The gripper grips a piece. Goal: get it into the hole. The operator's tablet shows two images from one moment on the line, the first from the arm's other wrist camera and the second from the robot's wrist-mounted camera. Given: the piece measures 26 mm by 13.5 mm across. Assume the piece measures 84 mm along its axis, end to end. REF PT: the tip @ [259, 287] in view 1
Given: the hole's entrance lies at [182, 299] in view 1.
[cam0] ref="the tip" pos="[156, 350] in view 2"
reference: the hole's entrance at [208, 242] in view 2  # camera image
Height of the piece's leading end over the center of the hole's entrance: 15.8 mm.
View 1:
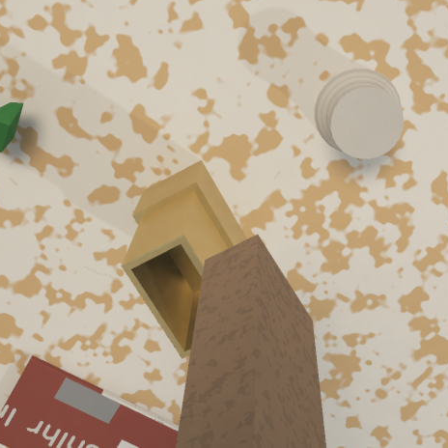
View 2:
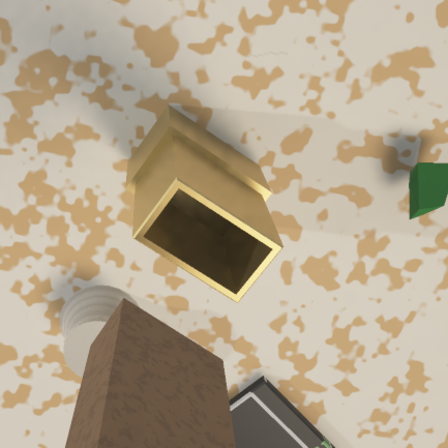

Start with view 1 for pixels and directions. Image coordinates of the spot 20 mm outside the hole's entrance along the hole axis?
[174, 340]

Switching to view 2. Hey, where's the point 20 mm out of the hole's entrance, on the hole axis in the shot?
[215, 283]

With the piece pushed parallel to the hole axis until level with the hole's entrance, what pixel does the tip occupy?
[156, 313]

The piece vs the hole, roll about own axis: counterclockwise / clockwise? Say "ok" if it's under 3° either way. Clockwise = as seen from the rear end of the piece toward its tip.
ok

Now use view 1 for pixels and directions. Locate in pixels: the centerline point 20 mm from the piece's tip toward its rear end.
[259, 342]

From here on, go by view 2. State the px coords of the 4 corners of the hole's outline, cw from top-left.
[178, 188], [273, 249], [236, 294], [142, 236]

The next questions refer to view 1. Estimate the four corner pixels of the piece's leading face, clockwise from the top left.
[212, 258], [255, 237], [305, 315], [263, 334]

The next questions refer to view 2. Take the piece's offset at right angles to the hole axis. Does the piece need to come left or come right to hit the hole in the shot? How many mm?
Right, 13.9 mm

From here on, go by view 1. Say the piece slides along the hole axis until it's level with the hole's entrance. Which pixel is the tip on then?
[258, 259]

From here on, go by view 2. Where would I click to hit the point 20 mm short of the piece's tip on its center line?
[154, 397]

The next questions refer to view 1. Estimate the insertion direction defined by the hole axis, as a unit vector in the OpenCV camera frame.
[-0.01, -0.31, 0.95]

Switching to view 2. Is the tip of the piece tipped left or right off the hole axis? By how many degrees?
Right, 1°

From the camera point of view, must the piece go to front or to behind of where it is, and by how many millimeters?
To front, 17.5 mm

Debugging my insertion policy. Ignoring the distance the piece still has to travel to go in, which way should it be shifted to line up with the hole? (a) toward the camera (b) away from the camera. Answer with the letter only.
a

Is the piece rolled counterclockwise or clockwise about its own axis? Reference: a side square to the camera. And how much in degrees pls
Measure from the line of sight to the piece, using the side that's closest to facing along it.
Clockwise, 31°

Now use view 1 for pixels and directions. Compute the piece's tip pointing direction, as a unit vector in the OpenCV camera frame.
[0.02, -0.42, 0.91]

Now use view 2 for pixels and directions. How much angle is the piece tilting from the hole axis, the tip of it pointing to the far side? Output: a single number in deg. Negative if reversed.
7

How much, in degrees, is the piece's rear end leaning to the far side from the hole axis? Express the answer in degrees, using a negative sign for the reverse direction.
-7

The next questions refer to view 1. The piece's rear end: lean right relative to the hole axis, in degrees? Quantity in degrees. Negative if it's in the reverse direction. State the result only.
-1
